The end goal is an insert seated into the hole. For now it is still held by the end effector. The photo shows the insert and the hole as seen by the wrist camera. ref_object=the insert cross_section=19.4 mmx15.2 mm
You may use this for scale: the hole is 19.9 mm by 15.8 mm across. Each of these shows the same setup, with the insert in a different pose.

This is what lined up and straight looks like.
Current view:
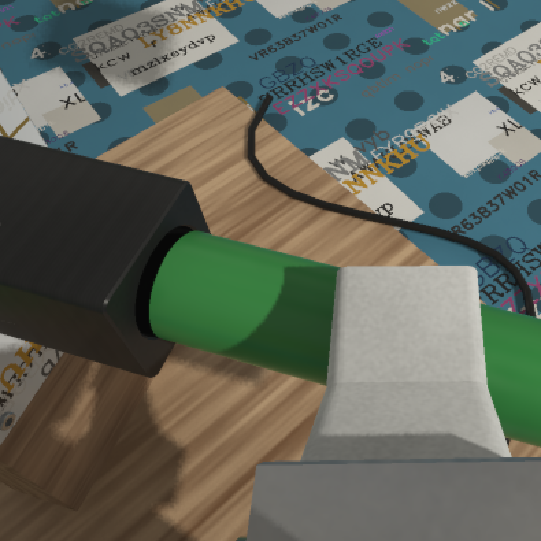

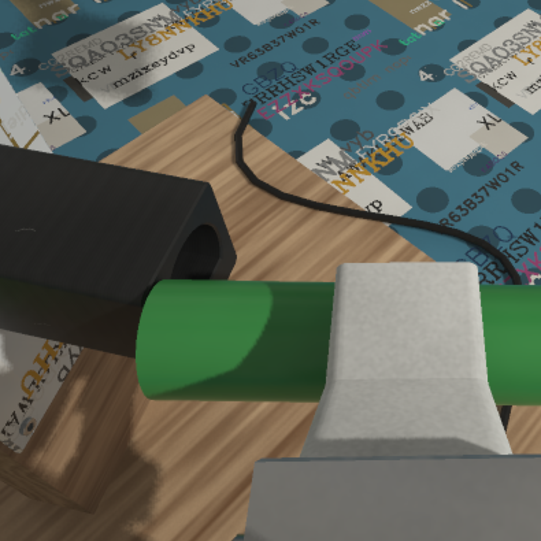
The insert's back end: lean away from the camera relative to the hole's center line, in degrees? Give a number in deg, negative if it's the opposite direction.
4

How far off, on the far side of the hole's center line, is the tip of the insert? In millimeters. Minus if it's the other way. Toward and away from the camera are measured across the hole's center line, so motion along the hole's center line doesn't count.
-12.7

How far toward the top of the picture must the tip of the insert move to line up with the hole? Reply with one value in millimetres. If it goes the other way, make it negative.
11.5
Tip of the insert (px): (161, 338)
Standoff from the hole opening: 2.7 mm

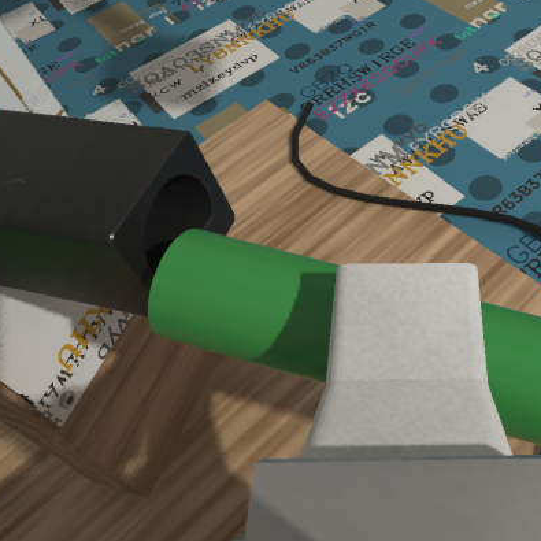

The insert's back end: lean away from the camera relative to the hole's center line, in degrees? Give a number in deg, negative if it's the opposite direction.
7

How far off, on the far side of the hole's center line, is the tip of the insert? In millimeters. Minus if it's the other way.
-4.9

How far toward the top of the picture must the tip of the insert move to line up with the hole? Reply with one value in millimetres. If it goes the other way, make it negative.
9.6
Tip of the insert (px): (181, 282)
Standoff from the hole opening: 6.0 mm
